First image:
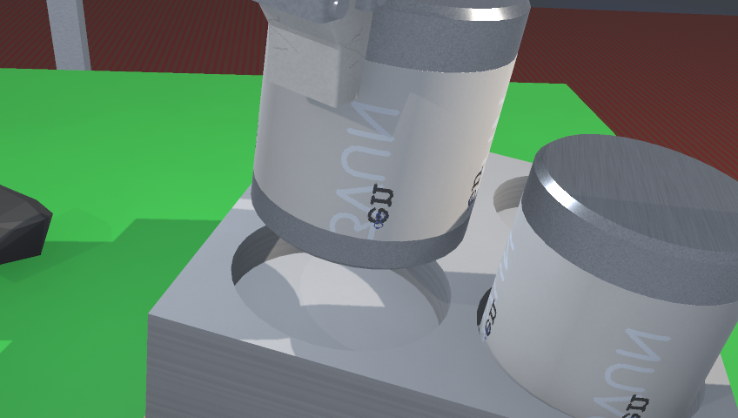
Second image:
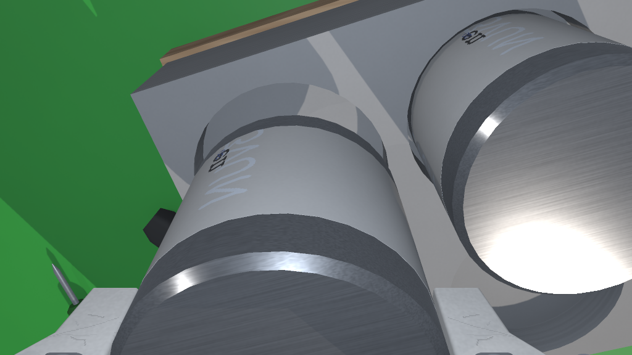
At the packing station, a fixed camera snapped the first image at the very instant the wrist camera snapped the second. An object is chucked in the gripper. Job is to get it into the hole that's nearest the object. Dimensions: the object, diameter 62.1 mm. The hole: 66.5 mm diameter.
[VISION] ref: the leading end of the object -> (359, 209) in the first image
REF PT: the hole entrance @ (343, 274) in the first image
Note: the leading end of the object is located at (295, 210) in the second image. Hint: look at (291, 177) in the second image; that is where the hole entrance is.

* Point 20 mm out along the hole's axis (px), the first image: (353, 218)
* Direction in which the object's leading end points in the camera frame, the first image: [-0.17, 0.85, 0.51]
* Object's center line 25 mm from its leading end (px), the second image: (291, 259)
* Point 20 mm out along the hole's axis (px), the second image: (288, 206)
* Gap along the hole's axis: 22.4 mm
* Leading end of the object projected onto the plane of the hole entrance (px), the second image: (297, 177)
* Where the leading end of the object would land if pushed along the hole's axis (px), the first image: (346, 271)
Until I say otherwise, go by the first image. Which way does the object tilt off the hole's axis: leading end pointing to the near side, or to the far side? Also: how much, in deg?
0°
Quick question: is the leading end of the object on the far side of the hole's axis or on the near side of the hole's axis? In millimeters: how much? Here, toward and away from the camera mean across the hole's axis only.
1.9 mm to the far side
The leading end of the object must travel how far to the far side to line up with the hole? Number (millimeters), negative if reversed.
-1.9
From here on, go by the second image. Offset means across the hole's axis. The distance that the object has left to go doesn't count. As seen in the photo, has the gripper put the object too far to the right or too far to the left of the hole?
It has put it too far to the right.
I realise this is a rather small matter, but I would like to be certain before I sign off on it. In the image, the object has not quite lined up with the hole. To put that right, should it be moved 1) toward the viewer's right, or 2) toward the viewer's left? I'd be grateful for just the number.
2
